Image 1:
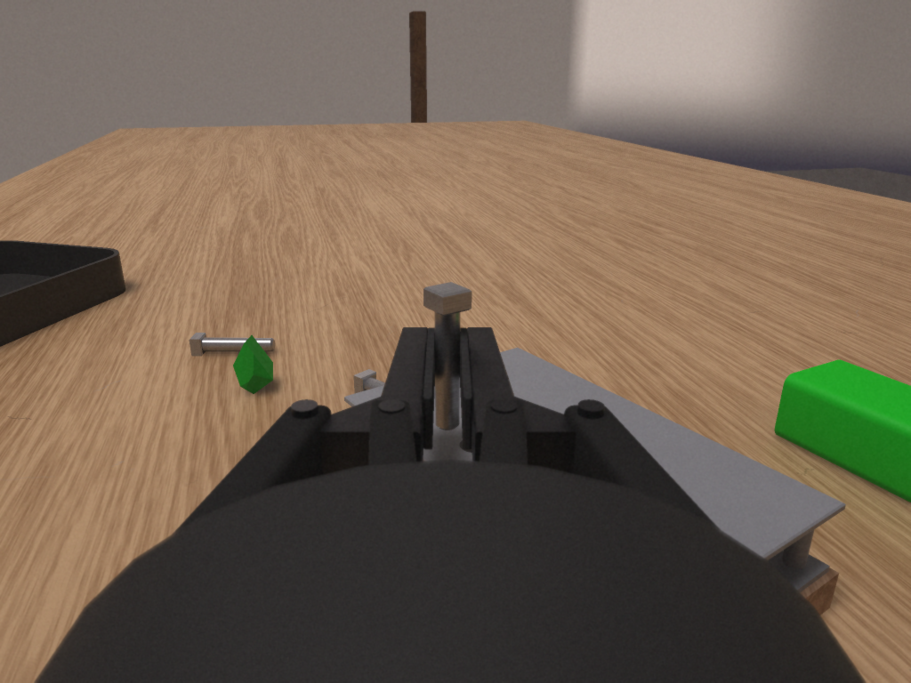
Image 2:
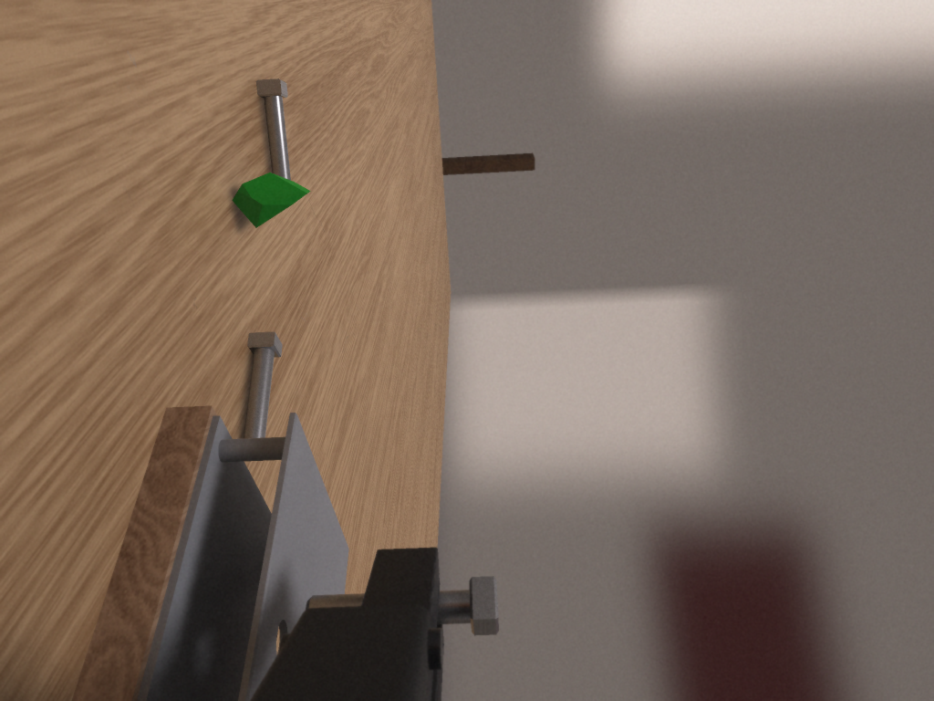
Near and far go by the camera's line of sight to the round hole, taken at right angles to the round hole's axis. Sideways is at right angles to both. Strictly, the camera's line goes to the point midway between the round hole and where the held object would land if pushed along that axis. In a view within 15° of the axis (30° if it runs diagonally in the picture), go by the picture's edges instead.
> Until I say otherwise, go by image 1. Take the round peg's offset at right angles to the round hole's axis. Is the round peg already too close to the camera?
Yes
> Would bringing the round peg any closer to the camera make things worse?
Yes
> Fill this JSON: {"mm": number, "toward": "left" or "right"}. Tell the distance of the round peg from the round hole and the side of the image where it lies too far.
{"mm": 6.8, "toward": "left"}
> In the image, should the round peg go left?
No
